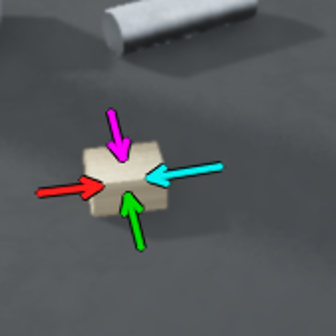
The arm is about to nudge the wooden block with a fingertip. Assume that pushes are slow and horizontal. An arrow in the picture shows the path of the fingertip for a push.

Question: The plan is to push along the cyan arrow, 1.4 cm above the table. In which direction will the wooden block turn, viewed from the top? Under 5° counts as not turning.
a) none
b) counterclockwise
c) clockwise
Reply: c
